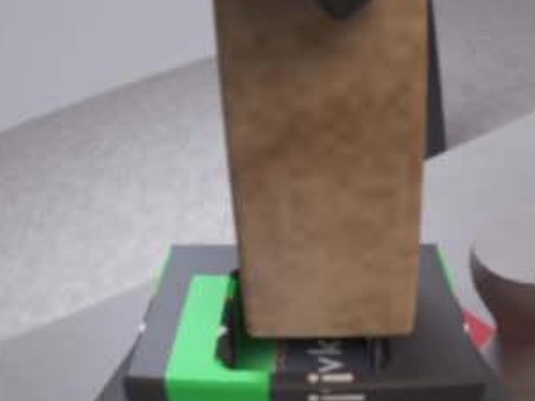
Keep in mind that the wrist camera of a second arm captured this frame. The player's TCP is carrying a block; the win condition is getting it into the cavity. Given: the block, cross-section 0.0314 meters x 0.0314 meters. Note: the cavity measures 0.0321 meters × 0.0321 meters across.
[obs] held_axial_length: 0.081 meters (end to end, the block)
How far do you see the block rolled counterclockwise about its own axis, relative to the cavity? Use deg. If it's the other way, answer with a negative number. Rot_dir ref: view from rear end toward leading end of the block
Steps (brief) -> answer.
Across its leading end, its midline runs from [257, 291] to [401, 288]
Matched to the cavity, that would run from [257, 292] to [401, 286]
So it's rolled about 2° clockwise
Answer: -2
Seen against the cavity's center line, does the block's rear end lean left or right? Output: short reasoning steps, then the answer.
Leading end at [329, 290]
50 mm back along its center line: [322, 47]
If it were straight, that would be at [334, 49]
The difference has a component of 12.4 px left
At about 5.87 px/mm, that's 12.4 / 5.87 = 2.1 mm
Its rear end leans asin(2.1 / 50) = 2° that way, so its leading end points right
Answer: Left
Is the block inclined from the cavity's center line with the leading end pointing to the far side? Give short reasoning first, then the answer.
If it were straight, the block would be seen about 52° from end-on
It's seen about 55° from end-on
Its rear end leans 55 - 52 = 3° to the far side, so its leading end points to the near side
Answer: No
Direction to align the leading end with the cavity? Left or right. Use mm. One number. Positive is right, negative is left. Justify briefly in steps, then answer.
Leading end at [329, 290], cavity at [302, 313]
Gap along the axis ≈ 6.1 mm
Pushed straight in, it lands at [328, 312]
Its miss has a component of 26.0 px right
Scale that way ≈ 4.66 px/mm
Offset = 26.0 / 4.66 = 5.6 mm
Answer: -5.6
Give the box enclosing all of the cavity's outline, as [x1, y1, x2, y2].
[219, 269, 386, 365]
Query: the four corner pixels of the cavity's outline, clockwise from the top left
[236, 270], [370, 269], [386, 365], [219, 365]
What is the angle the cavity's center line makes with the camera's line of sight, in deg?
50 degrees
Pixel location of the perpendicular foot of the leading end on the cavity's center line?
[302, 291]
